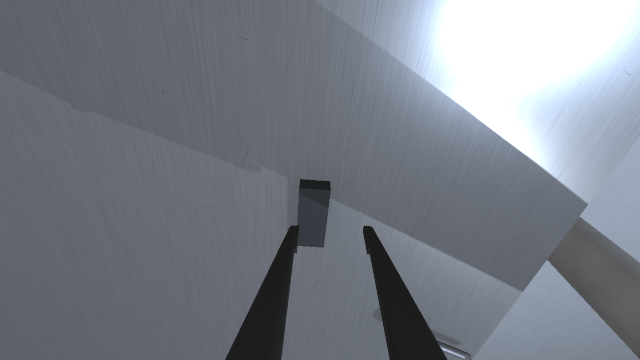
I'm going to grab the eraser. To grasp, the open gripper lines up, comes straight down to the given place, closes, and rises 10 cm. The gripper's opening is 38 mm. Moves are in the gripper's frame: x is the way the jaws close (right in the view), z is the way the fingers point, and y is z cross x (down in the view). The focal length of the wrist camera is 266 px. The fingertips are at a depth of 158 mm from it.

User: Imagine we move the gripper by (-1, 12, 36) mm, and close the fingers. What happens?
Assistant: A finger hits the eraser on the way in.

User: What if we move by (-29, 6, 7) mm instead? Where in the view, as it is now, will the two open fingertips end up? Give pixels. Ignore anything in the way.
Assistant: (253, 227) and (314, 227)
